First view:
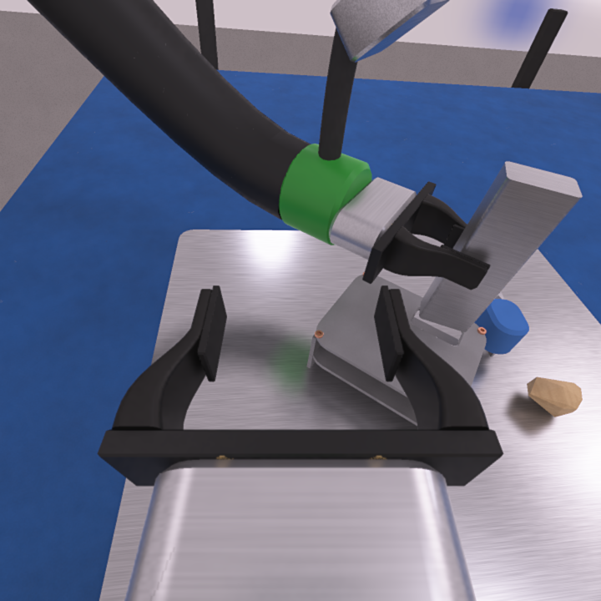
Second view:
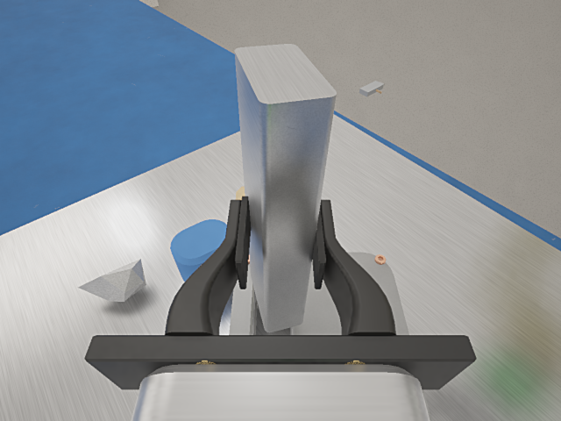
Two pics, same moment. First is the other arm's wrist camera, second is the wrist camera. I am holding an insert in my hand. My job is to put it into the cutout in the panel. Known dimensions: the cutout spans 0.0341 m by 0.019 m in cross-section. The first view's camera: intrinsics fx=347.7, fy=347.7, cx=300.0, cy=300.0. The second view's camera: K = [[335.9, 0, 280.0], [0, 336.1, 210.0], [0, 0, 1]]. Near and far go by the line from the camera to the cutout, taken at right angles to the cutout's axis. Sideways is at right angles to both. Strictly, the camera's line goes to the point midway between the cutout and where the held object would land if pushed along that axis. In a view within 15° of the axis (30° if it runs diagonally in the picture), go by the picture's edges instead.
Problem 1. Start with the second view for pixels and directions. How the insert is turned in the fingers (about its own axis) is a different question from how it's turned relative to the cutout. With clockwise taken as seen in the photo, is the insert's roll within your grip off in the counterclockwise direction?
Yes
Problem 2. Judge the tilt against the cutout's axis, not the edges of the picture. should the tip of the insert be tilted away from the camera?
yes
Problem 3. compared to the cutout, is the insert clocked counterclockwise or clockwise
counterclockwise
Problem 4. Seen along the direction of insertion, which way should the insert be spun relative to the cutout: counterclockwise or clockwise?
It should be spun clockwise.
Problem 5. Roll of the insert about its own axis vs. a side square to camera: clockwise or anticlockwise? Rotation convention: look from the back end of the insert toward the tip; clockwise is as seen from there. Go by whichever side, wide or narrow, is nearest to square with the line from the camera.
Anticlockwise
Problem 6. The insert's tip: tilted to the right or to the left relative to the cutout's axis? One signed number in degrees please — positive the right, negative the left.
-1
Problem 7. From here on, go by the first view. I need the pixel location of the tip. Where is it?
(443,315)
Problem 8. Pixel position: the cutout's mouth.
(437,325)
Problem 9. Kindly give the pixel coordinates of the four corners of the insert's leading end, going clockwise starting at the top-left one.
(421,299), (467,313), (466,333), (418,317)
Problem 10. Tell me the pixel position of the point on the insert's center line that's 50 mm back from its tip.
(480,264)
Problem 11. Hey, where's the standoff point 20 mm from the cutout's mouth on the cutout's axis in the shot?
(448,307)
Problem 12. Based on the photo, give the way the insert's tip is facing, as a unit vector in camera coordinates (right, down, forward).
[-0.11, 0.63, 0.77]
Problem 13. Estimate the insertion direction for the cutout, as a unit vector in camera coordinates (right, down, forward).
[-0.09, 0.66, 0.74]
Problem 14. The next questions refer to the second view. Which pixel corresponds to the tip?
(275,296)
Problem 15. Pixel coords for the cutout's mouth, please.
(272,308)
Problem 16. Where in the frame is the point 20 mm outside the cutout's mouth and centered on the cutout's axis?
(271,287)
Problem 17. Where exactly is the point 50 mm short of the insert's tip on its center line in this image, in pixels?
(277,222)
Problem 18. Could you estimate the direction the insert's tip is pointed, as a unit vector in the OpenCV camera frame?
[-0.02, 0.71, 0.71]
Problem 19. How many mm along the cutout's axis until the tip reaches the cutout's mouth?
12.7 mm
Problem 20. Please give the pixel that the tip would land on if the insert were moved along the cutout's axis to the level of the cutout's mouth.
(275,308)
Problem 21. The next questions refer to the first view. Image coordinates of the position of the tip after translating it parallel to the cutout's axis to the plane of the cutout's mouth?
(436,326)
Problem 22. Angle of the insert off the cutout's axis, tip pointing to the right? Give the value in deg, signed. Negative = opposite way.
-3
